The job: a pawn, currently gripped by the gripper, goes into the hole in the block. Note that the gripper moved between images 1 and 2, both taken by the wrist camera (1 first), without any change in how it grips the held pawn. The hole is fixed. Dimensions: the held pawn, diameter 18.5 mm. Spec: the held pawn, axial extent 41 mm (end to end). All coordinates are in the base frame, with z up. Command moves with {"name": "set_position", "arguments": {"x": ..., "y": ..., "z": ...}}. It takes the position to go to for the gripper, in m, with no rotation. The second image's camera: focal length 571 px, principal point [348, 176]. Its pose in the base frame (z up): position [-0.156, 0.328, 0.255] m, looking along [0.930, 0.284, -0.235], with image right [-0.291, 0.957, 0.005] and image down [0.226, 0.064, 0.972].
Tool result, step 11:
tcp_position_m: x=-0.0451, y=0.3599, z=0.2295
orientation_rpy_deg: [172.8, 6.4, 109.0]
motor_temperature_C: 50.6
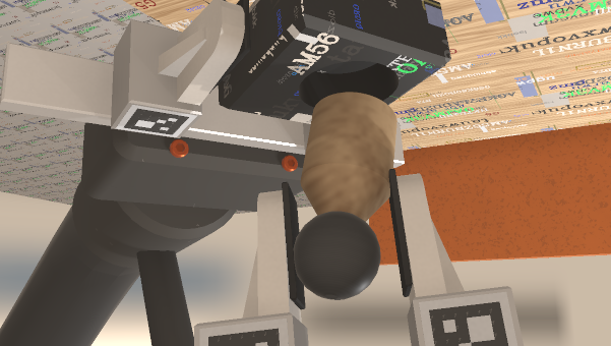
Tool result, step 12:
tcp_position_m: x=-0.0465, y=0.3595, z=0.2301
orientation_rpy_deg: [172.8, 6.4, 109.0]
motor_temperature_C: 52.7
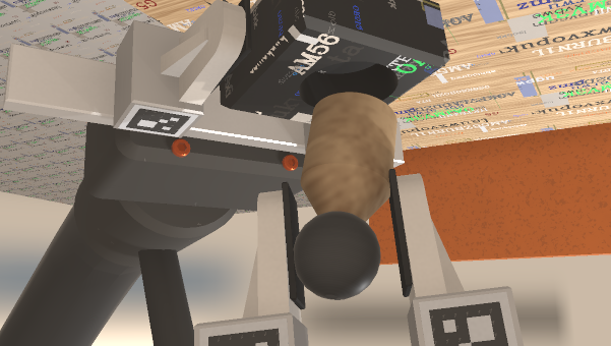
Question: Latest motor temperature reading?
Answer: 52.7 C
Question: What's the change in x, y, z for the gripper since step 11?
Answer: x=-0.0014, y=-0.0004, z=0.0006
